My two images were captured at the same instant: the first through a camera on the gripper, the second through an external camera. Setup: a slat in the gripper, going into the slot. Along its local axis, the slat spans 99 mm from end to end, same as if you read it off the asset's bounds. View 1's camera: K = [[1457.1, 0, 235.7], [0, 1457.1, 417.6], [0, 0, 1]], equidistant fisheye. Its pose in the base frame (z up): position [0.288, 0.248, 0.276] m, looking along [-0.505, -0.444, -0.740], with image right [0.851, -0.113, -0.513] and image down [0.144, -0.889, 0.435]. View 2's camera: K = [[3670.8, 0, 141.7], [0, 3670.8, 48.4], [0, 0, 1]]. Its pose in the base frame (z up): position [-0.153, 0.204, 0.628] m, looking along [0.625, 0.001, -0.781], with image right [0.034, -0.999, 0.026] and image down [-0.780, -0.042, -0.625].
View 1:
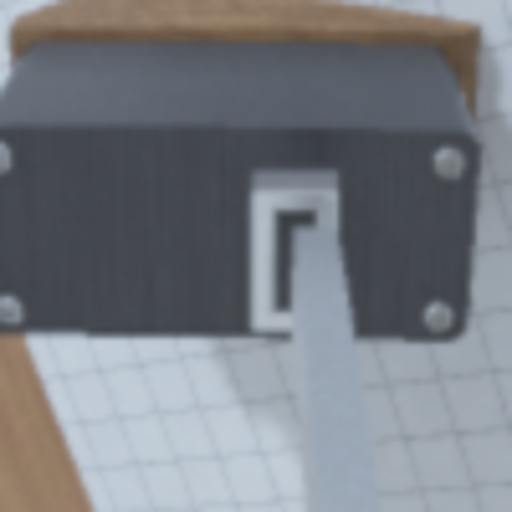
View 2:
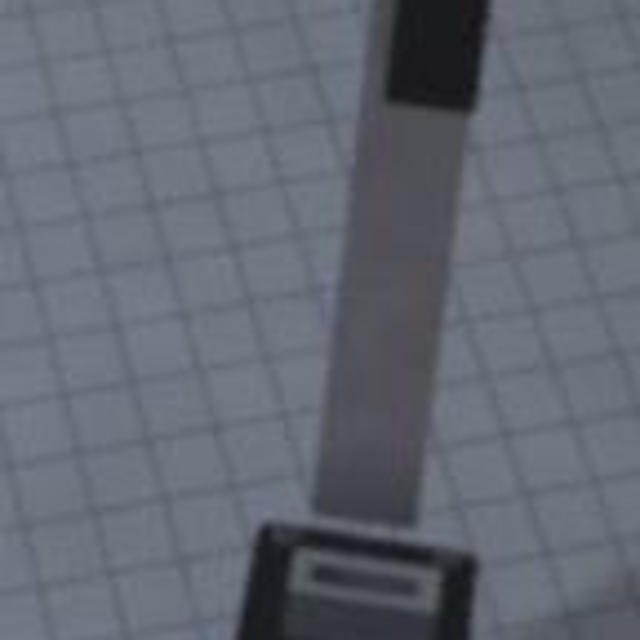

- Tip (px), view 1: [313, 280]
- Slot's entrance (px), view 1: [294, 263]
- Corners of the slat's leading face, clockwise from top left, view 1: [293, 227], [336, 227], [332, 331], [291, 331]
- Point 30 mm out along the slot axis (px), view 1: [294, 347]
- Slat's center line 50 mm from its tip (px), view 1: [331, 438]
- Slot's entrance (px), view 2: [366, 577]
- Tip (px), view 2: [364, 514]
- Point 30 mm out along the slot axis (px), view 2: [388, 423]
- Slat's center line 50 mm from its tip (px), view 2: [398, 247]
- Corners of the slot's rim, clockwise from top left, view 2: [314, 558], [421, 575], [418, 596], [310, 579]
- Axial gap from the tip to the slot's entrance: 10.4 mm
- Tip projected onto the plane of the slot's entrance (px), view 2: [356, 567]
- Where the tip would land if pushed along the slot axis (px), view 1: [312, 253]
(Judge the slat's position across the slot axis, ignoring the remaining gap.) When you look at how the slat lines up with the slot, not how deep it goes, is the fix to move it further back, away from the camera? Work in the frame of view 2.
No
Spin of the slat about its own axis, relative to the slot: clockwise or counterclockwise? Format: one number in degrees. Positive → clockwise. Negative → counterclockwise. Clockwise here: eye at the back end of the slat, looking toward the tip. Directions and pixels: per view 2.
0.0
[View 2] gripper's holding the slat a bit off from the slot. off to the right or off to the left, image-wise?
to the left
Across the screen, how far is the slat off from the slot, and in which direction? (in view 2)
1.9 mm to the left
